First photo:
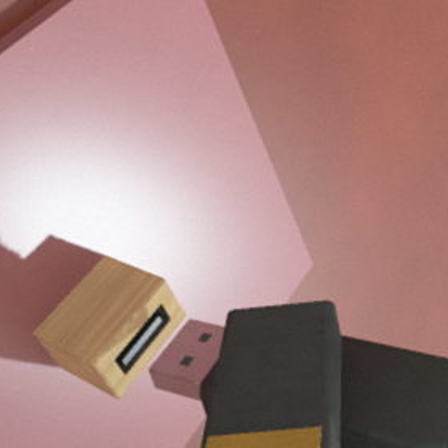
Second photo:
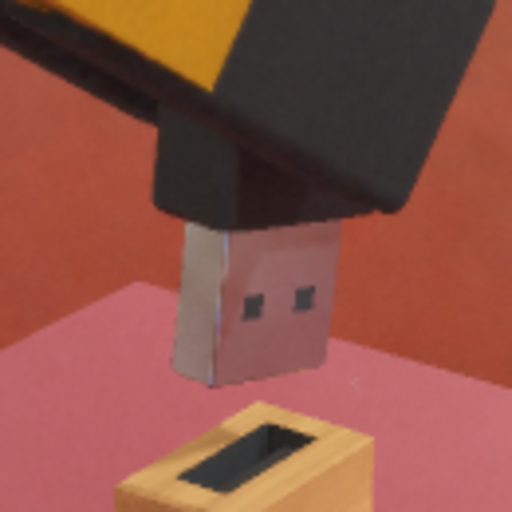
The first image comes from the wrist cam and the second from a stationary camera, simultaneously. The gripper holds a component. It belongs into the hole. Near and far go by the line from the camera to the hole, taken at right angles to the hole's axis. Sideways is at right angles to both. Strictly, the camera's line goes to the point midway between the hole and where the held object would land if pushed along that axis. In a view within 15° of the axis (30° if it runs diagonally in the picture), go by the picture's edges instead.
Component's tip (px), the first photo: (172, 352)
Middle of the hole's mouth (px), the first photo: (143, 338)
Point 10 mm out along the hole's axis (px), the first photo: (184, 358)
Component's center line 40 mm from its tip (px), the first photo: (386, 407)
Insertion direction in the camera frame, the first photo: [-0.83, -0.14, 0.54]
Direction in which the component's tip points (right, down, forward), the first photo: [-0.90, -0.04, 0.44]
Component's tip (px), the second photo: (248, 370)
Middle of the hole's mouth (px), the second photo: (247, 457)
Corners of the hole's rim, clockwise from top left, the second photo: (172, 478), (267, 421), (319, 437), (226, 495)
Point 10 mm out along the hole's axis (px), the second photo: (250, 333)
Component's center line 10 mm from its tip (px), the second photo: (263, 237)
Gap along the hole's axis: 7.1 mm
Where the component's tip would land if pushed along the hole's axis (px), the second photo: (246, 457)
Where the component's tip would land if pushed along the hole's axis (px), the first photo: (143, 338)
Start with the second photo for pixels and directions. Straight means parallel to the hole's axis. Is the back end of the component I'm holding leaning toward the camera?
No.
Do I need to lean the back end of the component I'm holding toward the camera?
Yes.
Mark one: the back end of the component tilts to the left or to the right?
right
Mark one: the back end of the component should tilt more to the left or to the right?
left
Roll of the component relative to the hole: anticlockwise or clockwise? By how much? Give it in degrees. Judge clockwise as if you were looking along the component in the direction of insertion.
Clockwise, 11°
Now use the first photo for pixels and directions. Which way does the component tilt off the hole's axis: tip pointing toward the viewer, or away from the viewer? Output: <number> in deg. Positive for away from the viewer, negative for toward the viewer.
-3
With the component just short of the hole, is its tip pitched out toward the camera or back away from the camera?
Out toward the camera
